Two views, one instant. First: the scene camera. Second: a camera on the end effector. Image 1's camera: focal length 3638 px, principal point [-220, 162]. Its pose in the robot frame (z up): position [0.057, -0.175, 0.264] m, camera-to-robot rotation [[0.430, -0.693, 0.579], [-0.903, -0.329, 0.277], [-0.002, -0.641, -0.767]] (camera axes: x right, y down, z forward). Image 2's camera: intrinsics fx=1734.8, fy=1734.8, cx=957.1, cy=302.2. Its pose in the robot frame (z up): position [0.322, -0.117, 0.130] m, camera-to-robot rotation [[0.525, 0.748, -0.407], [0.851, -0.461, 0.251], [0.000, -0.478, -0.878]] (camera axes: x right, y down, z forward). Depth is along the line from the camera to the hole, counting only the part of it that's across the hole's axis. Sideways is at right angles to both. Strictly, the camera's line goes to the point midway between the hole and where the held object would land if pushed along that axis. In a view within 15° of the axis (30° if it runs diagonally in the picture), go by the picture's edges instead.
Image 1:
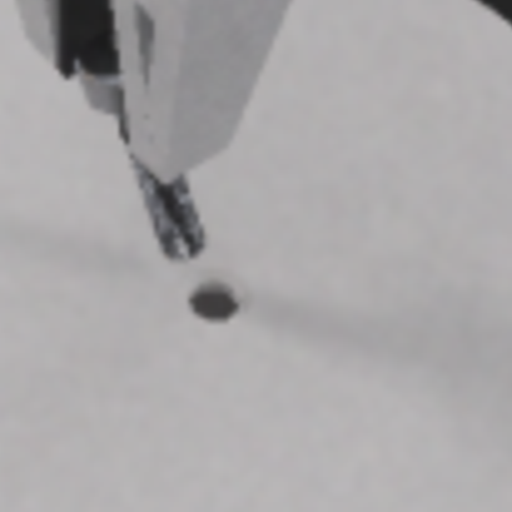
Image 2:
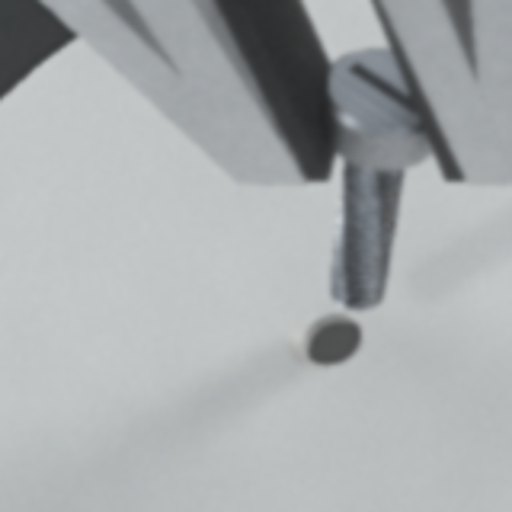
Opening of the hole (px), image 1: [215, 295]
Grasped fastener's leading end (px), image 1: [184, 247]
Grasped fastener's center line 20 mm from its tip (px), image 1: [124, 69]
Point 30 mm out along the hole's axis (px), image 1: [249, 65]
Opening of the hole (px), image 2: [328, 334]
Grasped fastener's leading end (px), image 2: [357, 290]
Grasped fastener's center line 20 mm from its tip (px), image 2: [382, 109]
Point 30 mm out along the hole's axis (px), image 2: [168, 101]
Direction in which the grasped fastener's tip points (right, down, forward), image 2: [-0.34, 0.58, 0.74]
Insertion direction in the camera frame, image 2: [0.00, 0.48, 0.88]
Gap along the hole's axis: 4.2 mm
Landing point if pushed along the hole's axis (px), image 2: [374, 317]
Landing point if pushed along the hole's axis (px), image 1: [180, 277]
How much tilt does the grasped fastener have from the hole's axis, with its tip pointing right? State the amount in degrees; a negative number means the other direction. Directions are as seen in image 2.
-21.3
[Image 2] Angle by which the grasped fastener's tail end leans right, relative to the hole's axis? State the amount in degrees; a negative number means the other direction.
21.3
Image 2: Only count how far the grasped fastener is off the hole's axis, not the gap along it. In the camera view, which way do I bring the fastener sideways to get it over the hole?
To the left
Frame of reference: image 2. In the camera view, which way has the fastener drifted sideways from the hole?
To the right
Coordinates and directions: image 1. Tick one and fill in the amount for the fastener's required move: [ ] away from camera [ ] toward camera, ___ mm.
Toward camera, 1.4 mm
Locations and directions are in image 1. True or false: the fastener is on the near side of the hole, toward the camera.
False
